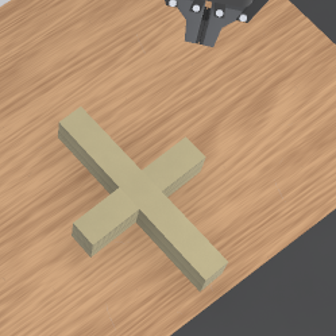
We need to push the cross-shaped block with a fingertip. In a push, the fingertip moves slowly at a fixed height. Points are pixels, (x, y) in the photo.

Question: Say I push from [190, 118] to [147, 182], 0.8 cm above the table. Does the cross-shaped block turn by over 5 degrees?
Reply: Yes.
